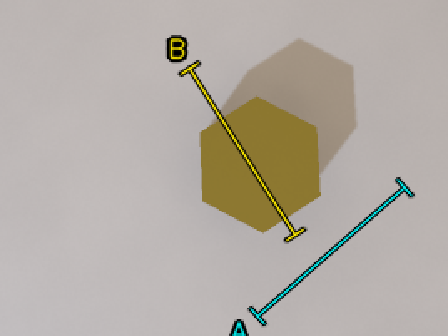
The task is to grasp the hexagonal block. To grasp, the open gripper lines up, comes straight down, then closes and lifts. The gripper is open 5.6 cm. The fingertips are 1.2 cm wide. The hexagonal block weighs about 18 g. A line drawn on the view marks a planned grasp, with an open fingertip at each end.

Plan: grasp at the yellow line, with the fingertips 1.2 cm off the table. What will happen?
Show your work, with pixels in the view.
Open fingertips: [189, 68] and [295, 234]
Way in: clear.
The fingers overlap it by 1.1 cm from their tips.
Width at the pads: 3.0 cm
Once gripped, the pads press on it head-on.
Weight: about 18 g
Center of mass: [258, 162], 0.2 cm horizontally from the middle of where it's gripped
The pads can hold that.
Answer: It's held firmly, and lifts cleanly.
